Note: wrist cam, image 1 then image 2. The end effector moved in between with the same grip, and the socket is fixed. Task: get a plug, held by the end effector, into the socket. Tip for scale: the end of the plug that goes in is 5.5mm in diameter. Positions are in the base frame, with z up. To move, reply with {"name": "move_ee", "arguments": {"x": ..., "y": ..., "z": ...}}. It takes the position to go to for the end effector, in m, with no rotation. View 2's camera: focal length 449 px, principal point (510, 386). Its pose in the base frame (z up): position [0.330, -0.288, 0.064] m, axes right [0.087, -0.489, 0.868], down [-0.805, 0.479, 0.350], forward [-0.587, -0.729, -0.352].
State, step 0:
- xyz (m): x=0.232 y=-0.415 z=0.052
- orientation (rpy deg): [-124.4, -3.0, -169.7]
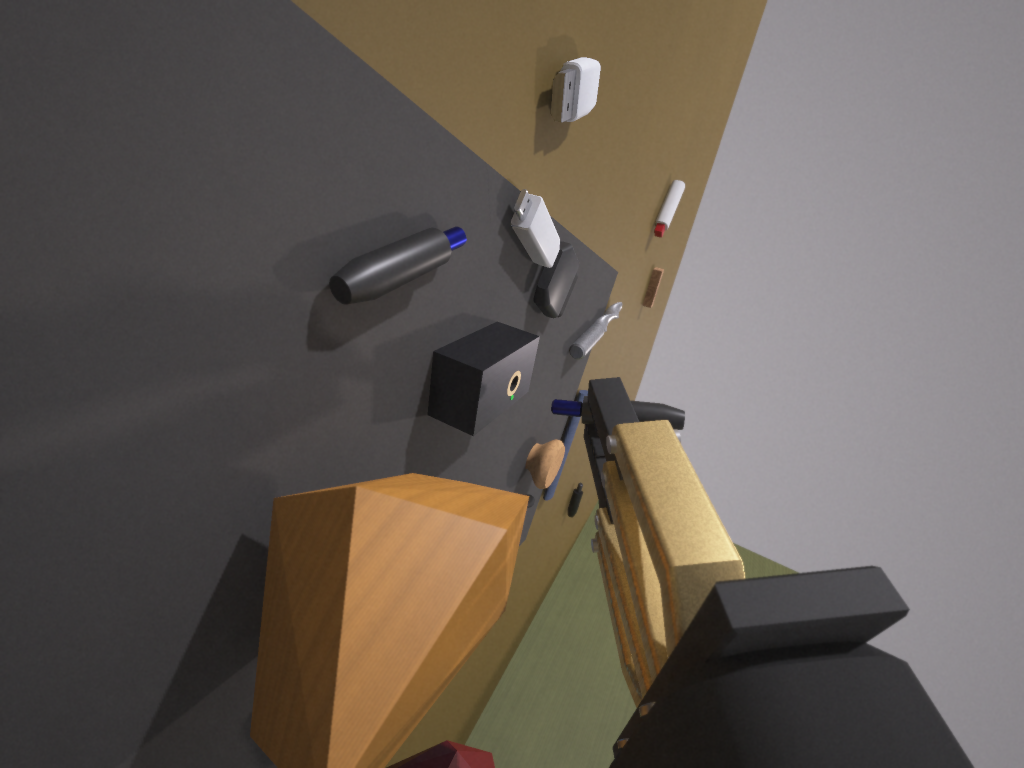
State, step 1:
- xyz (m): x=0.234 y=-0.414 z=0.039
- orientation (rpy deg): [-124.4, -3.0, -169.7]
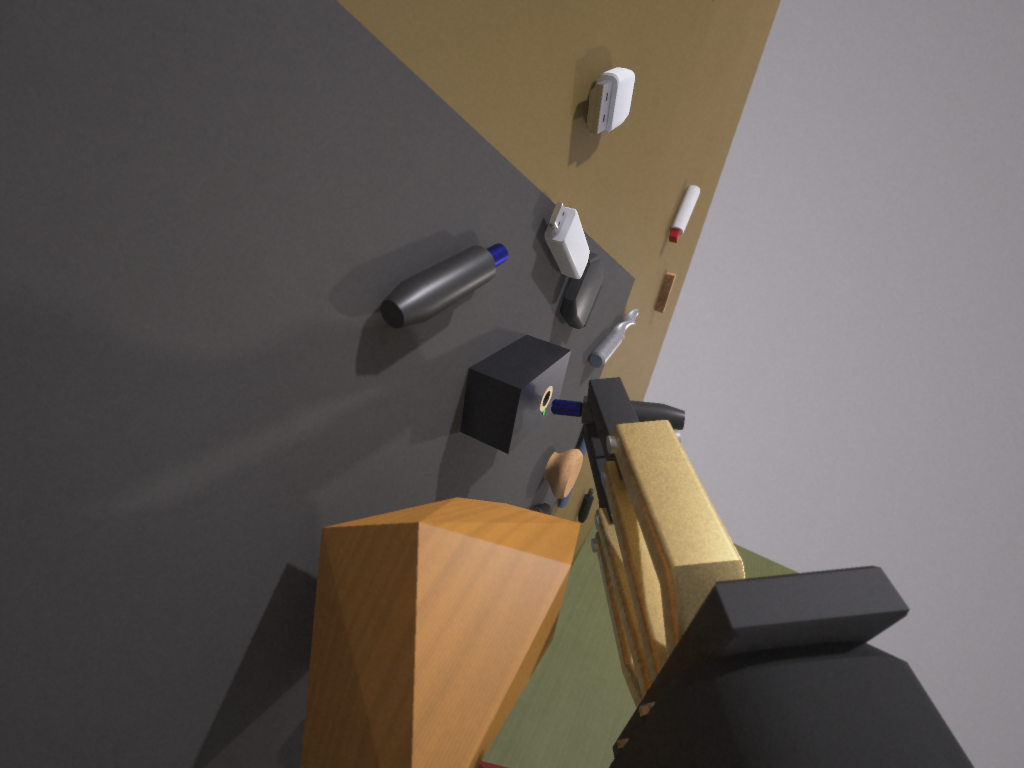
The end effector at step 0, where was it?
x=0.232 y=-0.415 z=0.052
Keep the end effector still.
{"name": "move_ee", "arguments": {"x": 0.234, "y": -0.414, "z": 0.039}}
